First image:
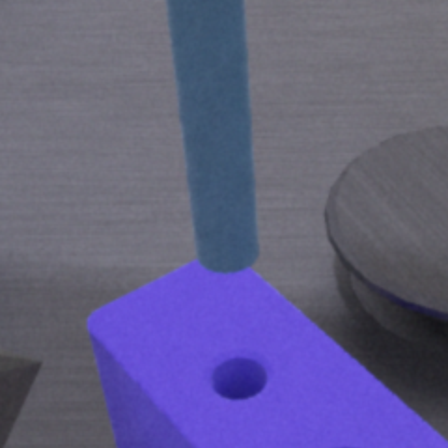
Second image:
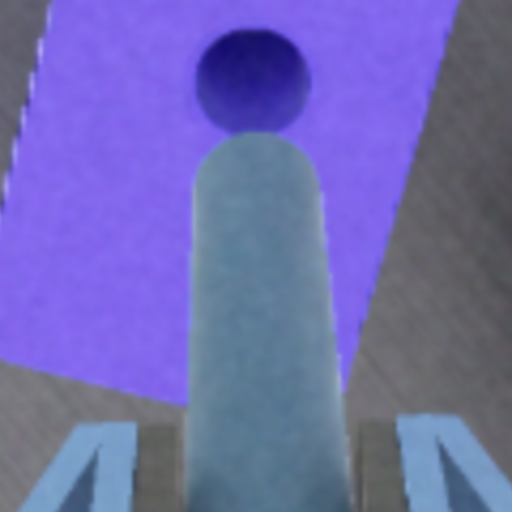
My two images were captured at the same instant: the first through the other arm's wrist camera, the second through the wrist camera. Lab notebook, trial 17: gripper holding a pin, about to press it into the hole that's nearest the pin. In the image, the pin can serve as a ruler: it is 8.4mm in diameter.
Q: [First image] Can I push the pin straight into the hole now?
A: Yes. It's lined up and straight, so slide it straight in.
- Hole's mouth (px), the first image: x=238, y=374
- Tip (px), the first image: x=227, y=252
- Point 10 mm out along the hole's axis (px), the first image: x=234, y=327
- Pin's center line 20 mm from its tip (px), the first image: x=216, y=123
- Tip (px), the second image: x=256, y=192
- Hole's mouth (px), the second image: x=252, y=86
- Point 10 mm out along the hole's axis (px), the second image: x=253, y=127
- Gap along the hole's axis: 24.1 mm
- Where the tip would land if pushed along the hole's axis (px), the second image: x=253, y=86
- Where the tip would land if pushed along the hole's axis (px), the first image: x=238, y=374
